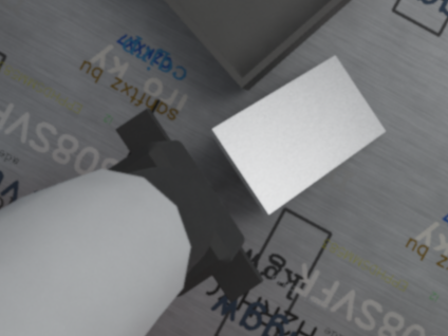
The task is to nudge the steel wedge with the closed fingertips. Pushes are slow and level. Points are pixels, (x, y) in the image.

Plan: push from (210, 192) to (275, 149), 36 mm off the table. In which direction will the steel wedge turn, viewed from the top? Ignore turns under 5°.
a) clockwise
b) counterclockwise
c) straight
c
